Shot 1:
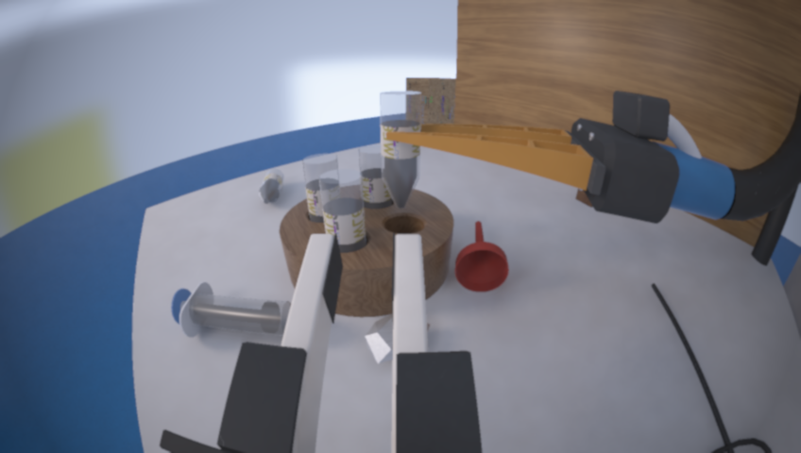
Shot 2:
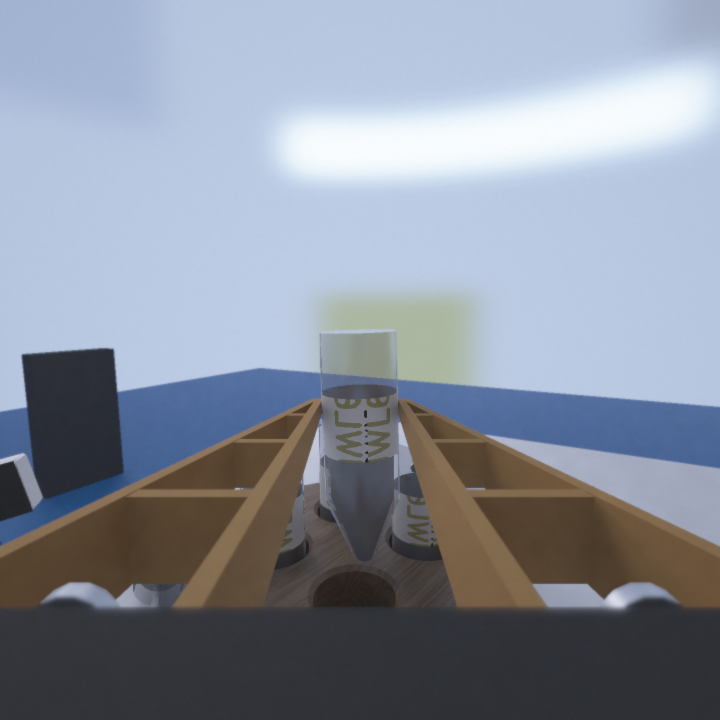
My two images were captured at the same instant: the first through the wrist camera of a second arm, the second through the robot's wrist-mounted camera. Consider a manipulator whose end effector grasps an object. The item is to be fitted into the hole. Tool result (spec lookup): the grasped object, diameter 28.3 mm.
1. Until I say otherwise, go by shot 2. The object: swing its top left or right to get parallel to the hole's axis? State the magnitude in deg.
right, 1.2°

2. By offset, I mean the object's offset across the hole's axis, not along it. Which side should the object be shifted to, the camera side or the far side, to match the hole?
The camera side, 4.1 mm.

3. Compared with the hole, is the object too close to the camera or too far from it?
Too far
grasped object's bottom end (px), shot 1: (401, 207)
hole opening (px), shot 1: (404, 222)
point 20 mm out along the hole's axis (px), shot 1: (404, 199)
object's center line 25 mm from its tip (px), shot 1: (400, 177)
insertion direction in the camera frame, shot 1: [0.00, 0.87, 0.49]
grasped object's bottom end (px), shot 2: (364, 558)
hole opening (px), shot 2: (354, 592)
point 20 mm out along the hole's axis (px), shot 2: (353, 543)
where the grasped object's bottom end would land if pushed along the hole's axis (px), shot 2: (364, 585)
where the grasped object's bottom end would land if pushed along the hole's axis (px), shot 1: (400, 219)

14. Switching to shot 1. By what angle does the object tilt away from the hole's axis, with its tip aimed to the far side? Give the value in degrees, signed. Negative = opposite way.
1.1

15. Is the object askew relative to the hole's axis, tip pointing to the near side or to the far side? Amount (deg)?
far side, 1.1°
